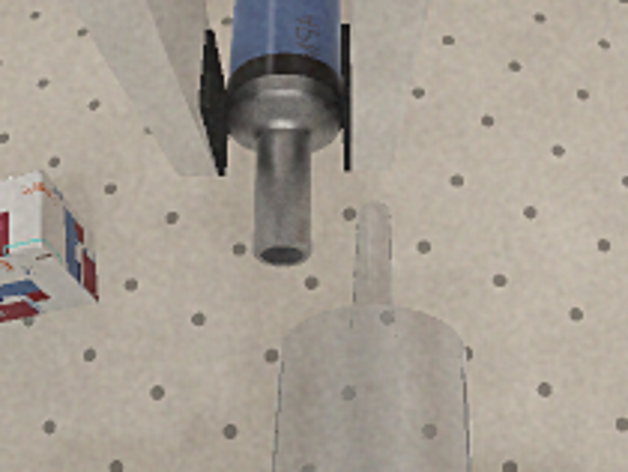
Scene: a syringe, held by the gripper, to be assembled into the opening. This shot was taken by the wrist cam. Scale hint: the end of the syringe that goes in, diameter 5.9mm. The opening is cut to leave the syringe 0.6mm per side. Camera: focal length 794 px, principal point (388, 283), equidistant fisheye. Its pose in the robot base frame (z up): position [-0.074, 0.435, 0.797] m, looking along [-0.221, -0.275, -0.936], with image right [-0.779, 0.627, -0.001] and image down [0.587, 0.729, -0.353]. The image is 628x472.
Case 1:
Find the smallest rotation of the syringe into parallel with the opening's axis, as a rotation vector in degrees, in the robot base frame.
[-11, 8, 3]
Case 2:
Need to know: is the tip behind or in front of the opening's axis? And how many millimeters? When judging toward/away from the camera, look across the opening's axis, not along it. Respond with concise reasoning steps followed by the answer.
Tip at (374, 212), opening at (282, 255)
Gap along the axis ≈ 2.0 mm
Pushed straight in, it lands at (373, 200)
Its miss has a component of 53.0 px toward the viewer
Scale that way ≈ 2.97 px/mm
Offset = 53.0 / 2.97 = 17.8 mm
Answer: 17.8 mm in front
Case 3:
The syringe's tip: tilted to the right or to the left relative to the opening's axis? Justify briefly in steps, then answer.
Tip at (374, 212)
30 mm back along its center line: (372, 398)
If it were straight, that would be at (384, 417)
The difference has a component of 14.6 px to the left
At about 7.95 px/mm, that's 14.6 / 7.95 = 1.8 mm
Its rear end leans asin(1.8 / 30) = 3° that way, so its tip points to the right
Answer: right
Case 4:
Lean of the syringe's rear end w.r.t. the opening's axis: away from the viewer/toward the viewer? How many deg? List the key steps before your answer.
If it were straight, the syringe would be seen about 62° from end-on
It's seen about 48° from end-on
Its rear end leans 62 - 48 = 14° toward the viewer, so its tip points away from the viewer
Answer: 14° toward
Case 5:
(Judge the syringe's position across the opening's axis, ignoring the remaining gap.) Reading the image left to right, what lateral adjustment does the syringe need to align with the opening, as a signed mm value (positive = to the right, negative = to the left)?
-14.2 mm
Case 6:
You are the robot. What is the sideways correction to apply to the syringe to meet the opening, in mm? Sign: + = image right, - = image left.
-14.2 mm
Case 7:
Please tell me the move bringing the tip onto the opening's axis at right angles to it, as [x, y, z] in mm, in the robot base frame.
[12.9, -8.4, -16.8]
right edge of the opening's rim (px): (303, 255)
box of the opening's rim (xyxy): [260, 246, 303, 264]
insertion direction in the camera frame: [-0.05, -0.92, 0.40]
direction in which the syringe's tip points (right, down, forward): [0.00, -0.81, 0.59]
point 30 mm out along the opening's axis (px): (283, 435)
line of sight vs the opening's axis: 64°
